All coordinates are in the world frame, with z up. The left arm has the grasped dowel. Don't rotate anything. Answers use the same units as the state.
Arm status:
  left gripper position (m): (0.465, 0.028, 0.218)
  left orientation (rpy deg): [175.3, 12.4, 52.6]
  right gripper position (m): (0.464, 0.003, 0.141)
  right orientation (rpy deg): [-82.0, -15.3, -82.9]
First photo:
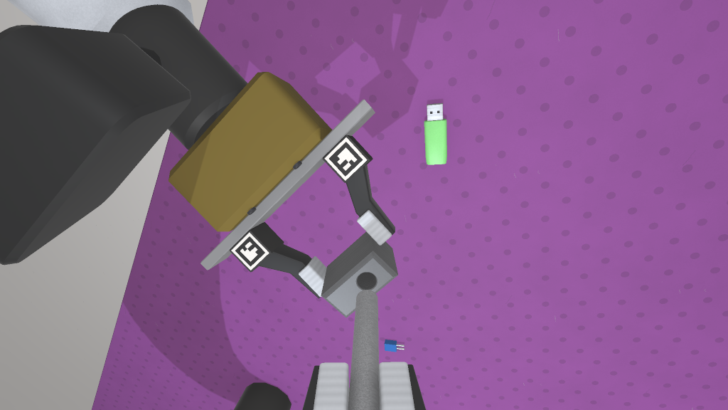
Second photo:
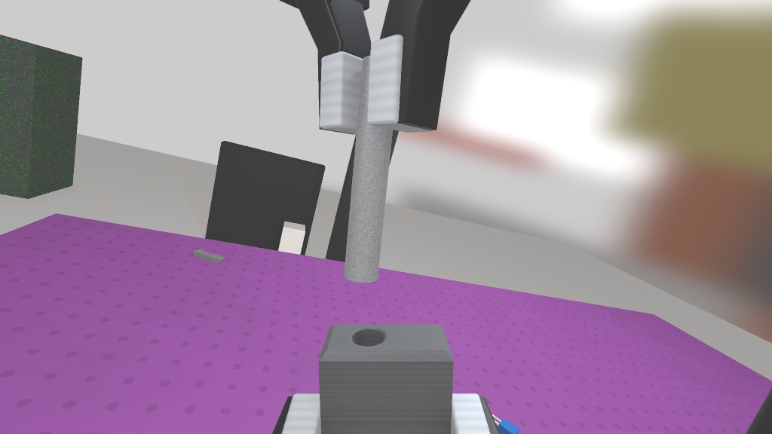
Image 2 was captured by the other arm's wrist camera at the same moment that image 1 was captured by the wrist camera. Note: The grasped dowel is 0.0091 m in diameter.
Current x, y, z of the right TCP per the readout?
(0.464, 0.003, 0.141)
